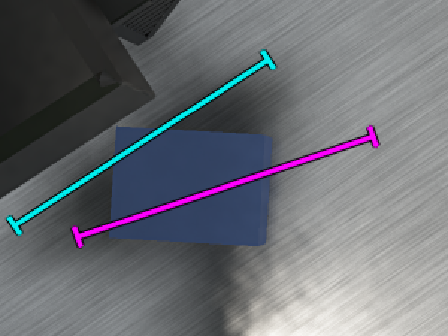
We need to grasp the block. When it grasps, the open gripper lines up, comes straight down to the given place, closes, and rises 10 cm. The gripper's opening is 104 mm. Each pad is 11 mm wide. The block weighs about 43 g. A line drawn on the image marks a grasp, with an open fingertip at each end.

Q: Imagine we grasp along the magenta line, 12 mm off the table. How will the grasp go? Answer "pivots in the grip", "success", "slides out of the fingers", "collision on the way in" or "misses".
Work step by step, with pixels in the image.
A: Open fingertips: (77, 237) and (373, 136)
Way in: clear.
The fingers overlap it by 16 mm from their tips.
Width at the pads: 53 mm
Once gripped, the pads press on it about 10° from head-on.
Weight: about 43 g
Center of mass: (193, 186), 5 mm horizontally from the middle of where it's gripped
The pads can hold that.
Answer: success
